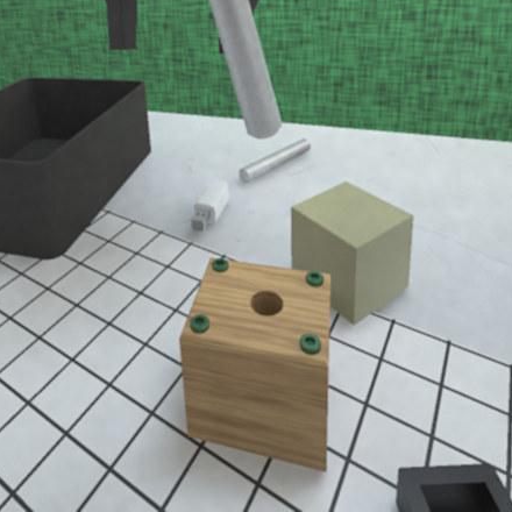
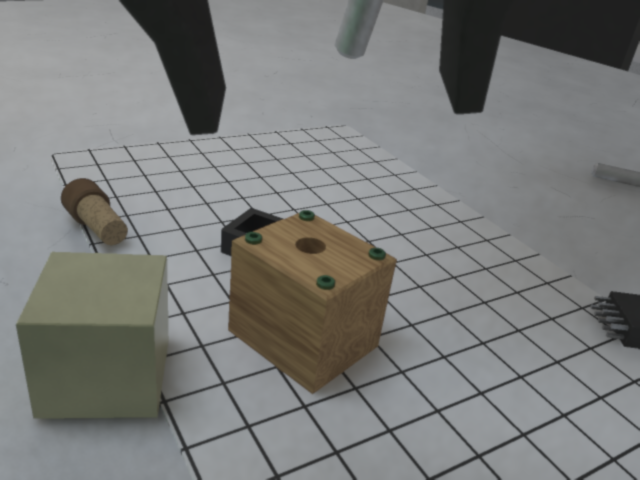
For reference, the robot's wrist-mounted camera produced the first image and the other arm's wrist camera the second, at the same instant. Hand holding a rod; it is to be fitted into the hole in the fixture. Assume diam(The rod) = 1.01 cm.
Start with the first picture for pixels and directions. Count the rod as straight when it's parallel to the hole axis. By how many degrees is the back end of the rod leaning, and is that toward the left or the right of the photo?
13°, toward the left.
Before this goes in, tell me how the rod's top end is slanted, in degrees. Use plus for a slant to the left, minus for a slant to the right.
+13°
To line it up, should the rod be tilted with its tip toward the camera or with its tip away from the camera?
Tilt it 2° with its tip away from the camera.
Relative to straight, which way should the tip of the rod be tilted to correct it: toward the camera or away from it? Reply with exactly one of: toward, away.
away
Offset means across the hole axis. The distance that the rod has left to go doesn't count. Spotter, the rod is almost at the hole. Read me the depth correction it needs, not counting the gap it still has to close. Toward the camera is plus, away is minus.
-10.2 mm
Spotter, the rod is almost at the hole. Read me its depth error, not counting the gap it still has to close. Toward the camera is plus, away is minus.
+10.2 mm
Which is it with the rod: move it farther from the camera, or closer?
Move it farther from the camera, 10.2 mm.
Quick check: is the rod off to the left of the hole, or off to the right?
It's off to the right.
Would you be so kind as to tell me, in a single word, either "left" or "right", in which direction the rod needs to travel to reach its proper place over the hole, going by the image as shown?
left
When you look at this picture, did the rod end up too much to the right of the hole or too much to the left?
right
